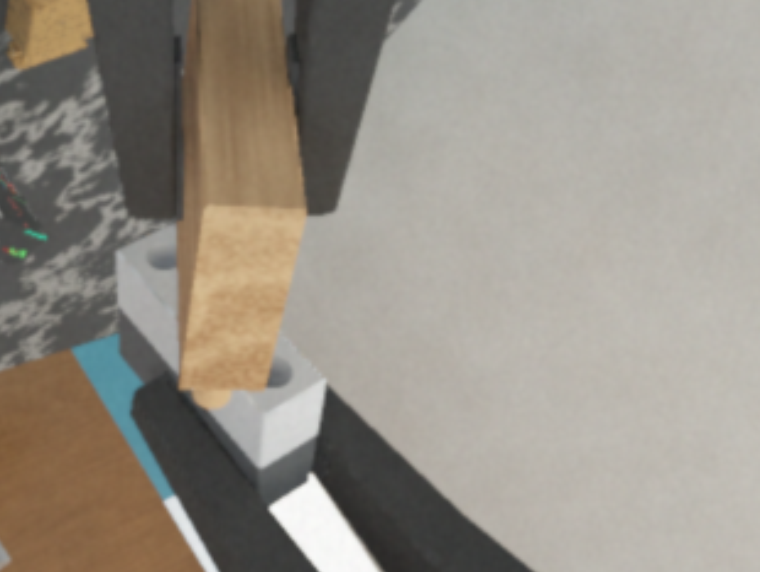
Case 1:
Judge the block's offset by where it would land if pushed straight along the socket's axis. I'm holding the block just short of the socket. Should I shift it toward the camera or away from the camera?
I should shift it away from the camera.
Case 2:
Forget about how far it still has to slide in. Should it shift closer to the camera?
No
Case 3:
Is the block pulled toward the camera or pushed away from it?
pulled
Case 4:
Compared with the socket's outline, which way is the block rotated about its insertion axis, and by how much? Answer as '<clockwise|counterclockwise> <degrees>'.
clockwise 34
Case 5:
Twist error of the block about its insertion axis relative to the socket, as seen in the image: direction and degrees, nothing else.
clockwise 34°
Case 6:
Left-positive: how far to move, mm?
-1.0 mm
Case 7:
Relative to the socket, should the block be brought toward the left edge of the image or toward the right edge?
It should be brought toward the right edge.
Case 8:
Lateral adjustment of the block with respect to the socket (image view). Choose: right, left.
Right
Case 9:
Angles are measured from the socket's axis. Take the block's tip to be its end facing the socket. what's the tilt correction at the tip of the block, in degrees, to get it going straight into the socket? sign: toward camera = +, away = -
+5°
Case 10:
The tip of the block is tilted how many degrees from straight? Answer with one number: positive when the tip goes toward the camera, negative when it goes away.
-5°
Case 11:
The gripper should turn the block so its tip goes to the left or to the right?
So the tip goes to the right.
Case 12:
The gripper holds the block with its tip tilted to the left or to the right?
The tip is tilted to the left.
